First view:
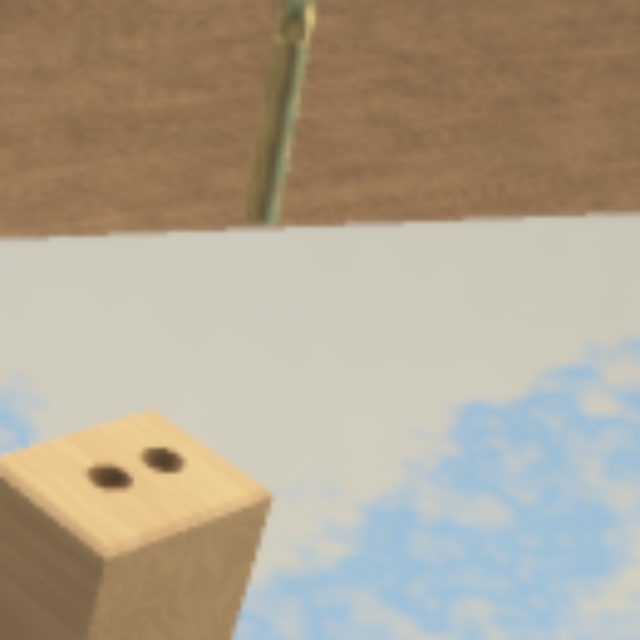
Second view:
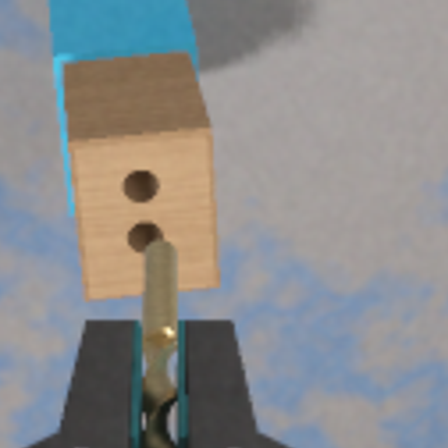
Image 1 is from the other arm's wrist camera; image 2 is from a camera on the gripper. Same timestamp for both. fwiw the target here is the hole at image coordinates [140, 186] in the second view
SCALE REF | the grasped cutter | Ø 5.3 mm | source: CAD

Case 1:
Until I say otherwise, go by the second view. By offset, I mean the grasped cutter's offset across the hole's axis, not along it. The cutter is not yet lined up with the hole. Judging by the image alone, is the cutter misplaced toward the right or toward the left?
Toward the right

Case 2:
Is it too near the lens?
Yes

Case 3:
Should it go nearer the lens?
No

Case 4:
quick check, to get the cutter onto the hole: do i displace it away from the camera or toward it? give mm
away from the camera, 7.1 mm

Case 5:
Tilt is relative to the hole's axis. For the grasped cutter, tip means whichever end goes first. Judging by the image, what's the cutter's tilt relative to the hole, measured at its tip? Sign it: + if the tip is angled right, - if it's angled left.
5°
